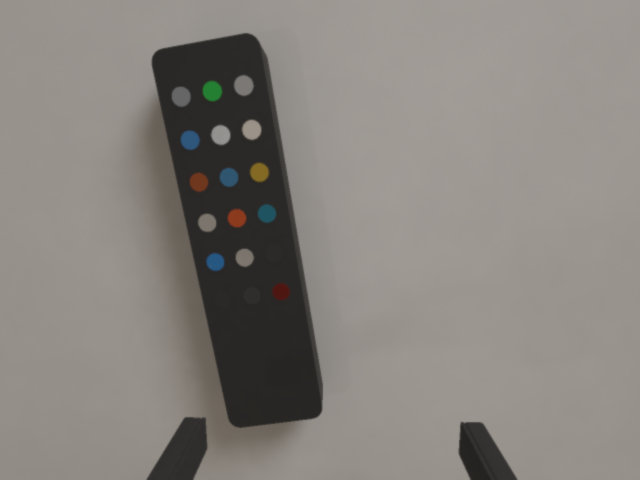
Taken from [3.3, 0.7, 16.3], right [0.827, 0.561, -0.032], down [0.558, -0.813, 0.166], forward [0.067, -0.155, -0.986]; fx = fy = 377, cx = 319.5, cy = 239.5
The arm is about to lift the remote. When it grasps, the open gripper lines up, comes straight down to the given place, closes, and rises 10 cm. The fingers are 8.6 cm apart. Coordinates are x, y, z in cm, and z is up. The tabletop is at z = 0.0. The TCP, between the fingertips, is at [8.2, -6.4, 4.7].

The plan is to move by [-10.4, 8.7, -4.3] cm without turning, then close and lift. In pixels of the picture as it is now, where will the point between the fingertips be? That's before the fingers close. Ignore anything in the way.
[240, 67]

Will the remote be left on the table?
No.
